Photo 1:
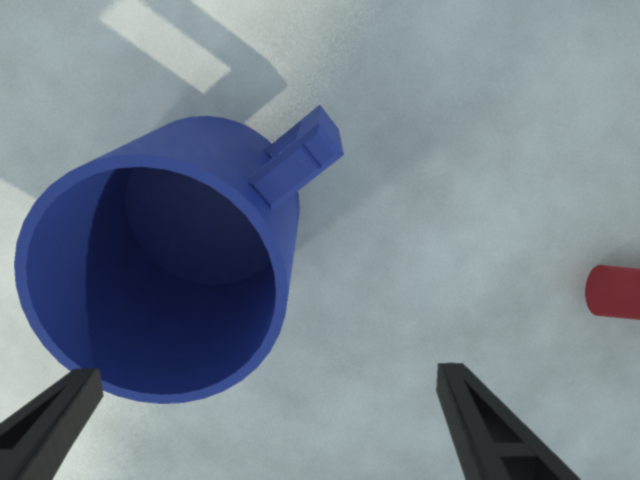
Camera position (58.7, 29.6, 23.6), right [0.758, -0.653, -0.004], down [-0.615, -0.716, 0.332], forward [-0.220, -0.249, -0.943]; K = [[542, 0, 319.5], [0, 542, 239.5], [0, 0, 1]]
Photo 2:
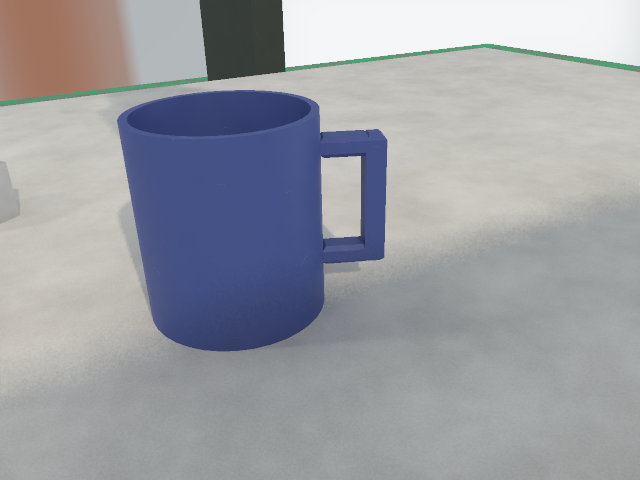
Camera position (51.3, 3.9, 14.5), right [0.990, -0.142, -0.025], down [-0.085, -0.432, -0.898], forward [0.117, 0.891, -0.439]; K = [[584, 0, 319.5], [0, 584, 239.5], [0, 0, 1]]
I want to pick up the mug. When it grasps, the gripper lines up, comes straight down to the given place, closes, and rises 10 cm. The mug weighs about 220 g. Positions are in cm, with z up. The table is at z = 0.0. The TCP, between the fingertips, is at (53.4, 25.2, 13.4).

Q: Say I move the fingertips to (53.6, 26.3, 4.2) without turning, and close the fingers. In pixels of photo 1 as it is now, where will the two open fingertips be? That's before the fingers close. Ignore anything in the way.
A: (178, 214) and (374, 211)

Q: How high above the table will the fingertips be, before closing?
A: 4.2 cm

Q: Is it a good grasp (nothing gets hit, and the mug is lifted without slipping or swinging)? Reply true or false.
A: true

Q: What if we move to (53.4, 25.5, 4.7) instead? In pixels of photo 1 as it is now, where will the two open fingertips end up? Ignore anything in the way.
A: (185, 238) and (383, 235)

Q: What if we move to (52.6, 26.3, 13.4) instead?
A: (38, 367) and (376, 362)

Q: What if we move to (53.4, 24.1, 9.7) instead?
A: (179, 330) and (433, 326)

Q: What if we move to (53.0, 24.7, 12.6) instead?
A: (117, 382) and (425, 378)

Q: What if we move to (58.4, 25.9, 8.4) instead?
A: (269, 162) and (529, 157)

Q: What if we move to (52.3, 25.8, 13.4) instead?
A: (48, 391) and (380, 386)
